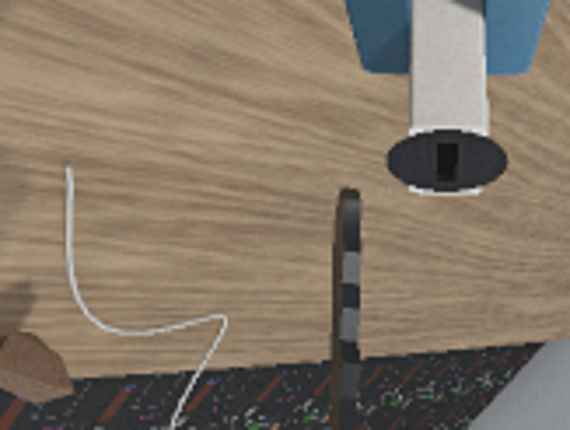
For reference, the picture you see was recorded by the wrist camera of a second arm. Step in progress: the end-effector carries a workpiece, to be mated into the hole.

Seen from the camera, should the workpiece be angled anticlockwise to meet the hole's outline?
Yes
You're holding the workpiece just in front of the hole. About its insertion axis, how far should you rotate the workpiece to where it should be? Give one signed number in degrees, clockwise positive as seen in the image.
-14°
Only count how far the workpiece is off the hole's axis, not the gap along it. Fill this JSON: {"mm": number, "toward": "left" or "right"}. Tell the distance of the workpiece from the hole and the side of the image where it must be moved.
{"mm": 12, "toward": "right"}
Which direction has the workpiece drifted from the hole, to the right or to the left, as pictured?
It has drifted to the left.
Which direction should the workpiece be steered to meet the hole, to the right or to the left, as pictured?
It should be steered to the right.
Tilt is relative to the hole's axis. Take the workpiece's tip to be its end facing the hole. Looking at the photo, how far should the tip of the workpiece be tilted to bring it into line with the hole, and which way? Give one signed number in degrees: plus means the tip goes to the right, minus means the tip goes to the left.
2°
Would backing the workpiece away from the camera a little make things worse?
Yes
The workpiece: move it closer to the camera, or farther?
Closer
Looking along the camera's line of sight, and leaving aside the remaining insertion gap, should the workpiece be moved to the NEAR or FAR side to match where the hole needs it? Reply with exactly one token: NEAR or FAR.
NEAR
